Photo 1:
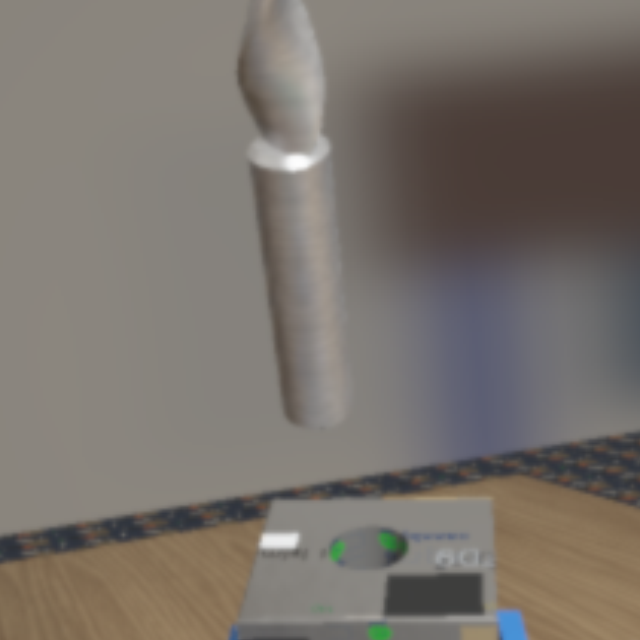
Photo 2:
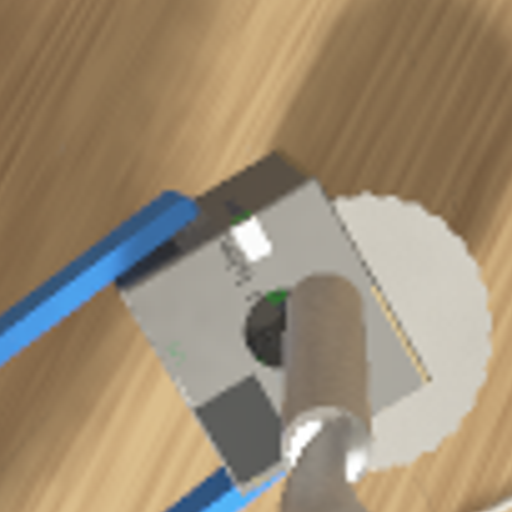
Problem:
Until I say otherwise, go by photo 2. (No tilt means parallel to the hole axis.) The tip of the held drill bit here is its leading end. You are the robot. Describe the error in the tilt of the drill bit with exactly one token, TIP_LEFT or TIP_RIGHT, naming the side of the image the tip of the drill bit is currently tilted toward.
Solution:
TIP_RIGHT
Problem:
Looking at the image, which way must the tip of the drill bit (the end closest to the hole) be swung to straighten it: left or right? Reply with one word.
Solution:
left
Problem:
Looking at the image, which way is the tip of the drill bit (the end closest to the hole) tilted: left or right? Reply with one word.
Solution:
right
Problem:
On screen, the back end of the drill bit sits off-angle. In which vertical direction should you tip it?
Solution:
Up
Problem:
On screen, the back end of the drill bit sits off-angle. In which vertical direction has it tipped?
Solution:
Down
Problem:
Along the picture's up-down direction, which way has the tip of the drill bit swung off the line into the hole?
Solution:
Upward
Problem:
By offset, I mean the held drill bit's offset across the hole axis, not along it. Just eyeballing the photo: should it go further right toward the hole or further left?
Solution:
It should go further left.
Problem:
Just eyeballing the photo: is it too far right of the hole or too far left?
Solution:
It's too far right.
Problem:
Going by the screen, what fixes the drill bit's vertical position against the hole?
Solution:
Bring it lower
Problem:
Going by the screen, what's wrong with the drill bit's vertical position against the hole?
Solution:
It's high
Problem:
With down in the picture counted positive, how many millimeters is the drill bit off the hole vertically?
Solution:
-9 mm
